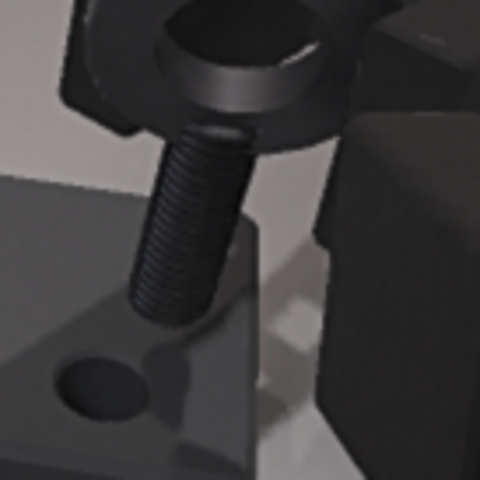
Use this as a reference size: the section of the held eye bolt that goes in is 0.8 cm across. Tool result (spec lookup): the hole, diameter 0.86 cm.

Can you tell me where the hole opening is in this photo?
(104, 385)

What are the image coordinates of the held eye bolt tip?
(169, 296)

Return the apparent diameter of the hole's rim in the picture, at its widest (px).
94 px

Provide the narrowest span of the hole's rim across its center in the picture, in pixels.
63 px

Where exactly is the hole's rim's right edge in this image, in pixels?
(150, 396)

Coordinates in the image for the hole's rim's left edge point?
(58, 374)

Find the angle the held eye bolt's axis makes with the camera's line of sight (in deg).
38.4°

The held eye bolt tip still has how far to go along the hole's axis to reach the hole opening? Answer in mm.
6.9 mm

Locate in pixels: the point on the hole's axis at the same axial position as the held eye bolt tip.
(116, 331)

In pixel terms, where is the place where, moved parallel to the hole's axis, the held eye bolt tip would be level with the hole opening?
(155, 350)

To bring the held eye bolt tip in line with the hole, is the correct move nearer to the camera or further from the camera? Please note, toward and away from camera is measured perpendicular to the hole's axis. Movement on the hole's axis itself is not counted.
Nearer

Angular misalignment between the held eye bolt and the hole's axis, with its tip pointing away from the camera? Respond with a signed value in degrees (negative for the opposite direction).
11.1

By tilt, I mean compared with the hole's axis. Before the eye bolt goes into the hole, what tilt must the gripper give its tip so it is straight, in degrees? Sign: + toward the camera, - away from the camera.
+11.1°
